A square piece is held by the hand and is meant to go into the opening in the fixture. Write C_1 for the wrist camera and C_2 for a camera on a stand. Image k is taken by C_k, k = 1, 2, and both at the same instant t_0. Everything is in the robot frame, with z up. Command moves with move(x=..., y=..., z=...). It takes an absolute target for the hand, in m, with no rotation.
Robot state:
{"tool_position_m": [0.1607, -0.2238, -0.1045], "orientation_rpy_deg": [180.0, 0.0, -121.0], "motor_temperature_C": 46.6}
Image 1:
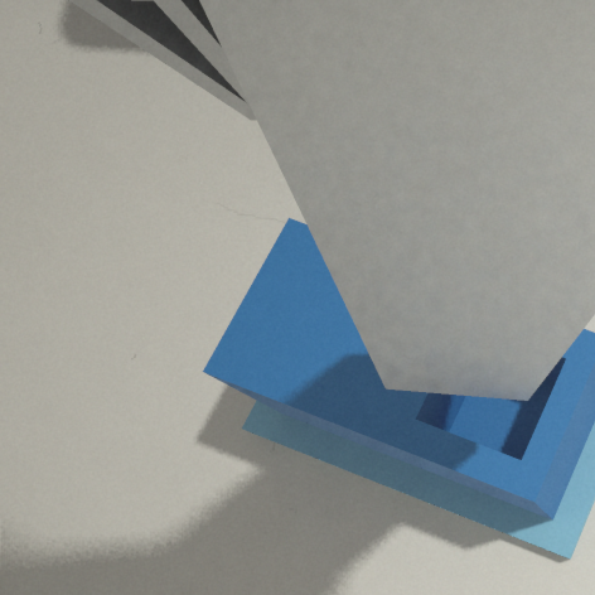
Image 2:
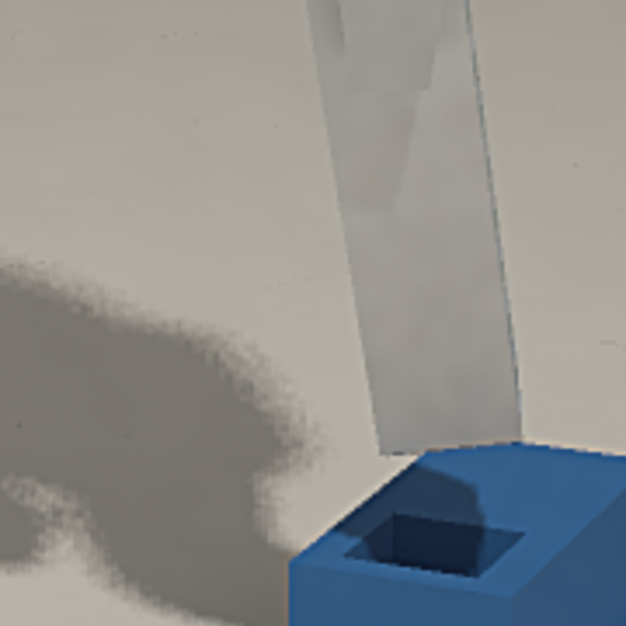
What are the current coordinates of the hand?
[0.1607, -0.2238, -0.1045]
